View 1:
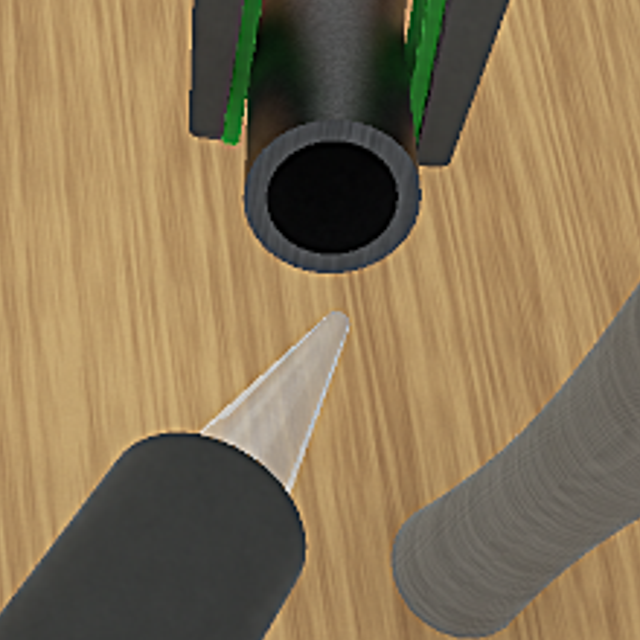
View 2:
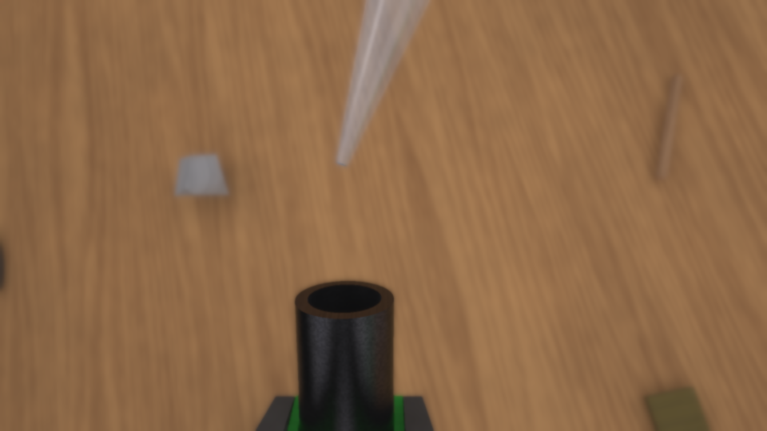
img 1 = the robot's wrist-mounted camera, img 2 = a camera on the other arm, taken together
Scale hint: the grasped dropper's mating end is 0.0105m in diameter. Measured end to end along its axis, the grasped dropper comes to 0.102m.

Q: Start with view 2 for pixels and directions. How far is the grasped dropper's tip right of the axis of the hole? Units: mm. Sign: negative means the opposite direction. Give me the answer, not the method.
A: -0.1

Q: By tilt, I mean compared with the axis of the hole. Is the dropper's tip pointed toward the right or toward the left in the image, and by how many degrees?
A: Toward the left, 19°

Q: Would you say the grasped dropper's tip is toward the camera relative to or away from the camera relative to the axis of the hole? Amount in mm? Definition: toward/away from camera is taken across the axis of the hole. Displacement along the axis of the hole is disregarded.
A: Toward, 0.4 mm
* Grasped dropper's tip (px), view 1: x=338, y=321
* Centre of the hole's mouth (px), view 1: x=331, y=198
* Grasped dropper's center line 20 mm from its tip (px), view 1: x=259, y=440
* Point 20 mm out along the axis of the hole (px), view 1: x=335, y=306
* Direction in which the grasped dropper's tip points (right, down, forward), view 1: [0.46, -0.47, 0.75]
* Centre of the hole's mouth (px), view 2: x=344, y=297
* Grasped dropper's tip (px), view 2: x=341, y=164
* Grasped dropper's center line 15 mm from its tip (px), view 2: x=372, y=73
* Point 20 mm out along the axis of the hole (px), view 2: x=342, y=182
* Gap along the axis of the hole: 23.0 mm
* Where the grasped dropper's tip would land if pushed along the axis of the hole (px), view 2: x=343, y=298
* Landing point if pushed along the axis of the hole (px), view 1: x=333, y=195

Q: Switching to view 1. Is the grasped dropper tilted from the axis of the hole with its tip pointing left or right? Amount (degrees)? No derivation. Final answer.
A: Right, 19 degrees

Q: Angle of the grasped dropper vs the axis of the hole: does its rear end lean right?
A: No
